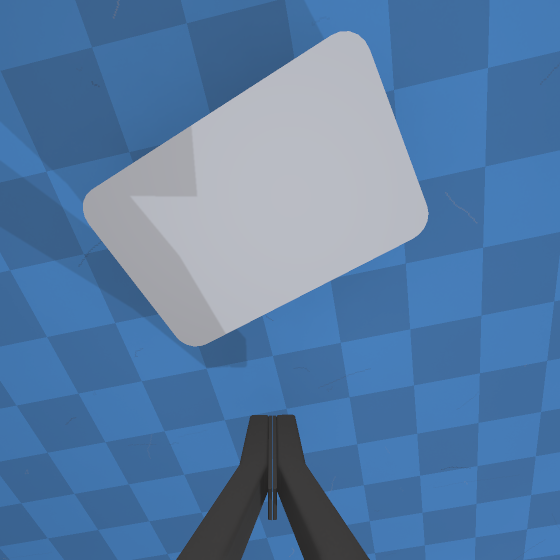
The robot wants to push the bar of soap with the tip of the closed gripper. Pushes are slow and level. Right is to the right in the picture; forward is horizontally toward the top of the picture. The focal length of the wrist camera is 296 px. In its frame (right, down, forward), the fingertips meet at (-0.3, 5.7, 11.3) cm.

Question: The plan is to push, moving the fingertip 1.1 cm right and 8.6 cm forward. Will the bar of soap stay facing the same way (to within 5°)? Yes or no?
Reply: No
